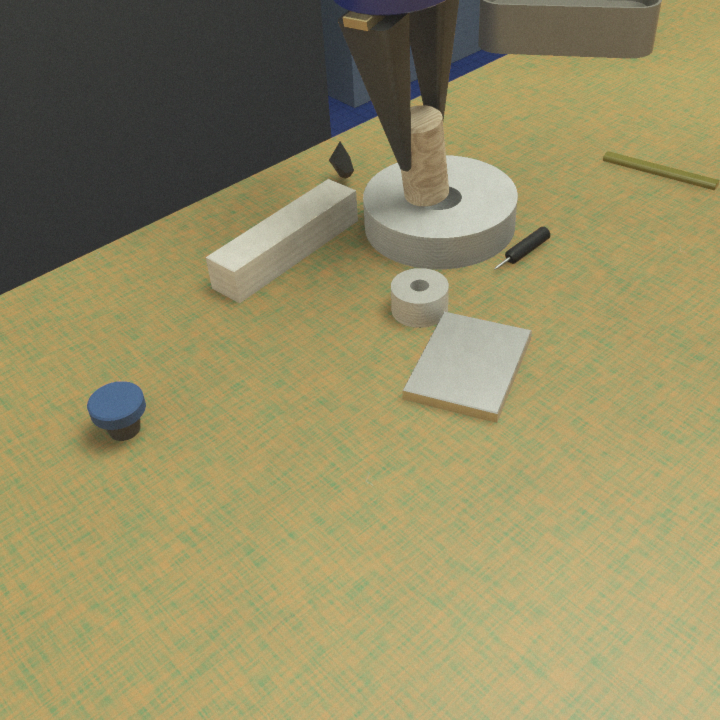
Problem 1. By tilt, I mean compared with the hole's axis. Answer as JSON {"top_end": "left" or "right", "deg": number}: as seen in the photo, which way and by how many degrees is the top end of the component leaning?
{"top_end": "left", "deg": 5}
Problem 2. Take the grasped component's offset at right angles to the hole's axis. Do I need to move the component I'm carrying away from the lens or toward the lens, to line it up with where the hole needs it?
I need to move it away from the lens.
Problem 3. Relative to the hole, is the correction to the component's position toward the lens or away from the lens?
Away from the lens
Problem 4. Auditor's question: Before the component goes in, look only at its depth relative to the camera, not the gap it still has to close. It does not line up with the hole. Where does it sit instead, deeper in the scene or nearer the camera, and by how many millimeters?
Nearer the camera, 4 mm
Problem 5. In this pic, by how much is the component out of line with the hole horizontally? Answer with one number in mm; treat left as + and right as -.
+8 mm
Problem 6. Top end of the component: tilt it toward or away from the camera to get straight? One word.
away
